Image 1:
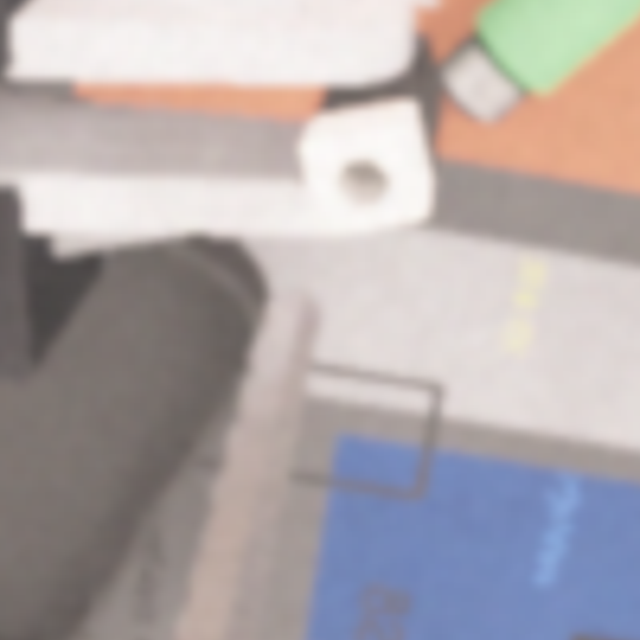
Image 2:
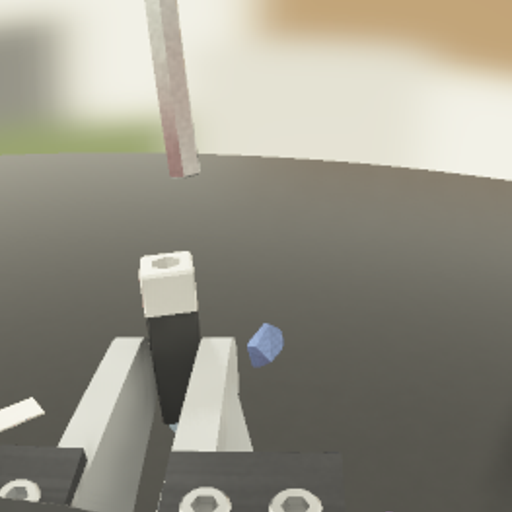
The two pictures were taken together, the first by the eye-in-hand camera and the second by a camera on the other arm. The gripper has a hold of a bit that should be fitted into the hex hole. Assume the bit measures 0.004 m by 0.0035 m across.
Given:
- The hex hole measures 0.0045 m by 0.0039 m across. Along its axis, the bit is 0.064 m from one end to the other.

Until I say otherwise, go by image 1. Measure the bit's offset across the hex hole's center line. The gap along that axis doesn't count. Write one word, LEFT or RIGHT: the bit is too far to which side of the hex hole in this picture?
LEFT
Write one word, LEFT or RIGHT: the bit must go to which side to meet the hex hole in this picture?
RIGHT
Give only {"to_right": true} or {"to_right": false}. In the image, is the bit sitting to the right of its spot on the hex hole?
{"to_right": false}
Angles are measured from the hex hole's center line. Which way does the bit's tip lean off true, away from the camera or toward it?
Away
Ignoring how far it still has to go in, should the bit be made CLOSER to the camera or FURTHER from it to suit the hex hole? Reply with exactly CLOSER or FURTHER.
CLOSER
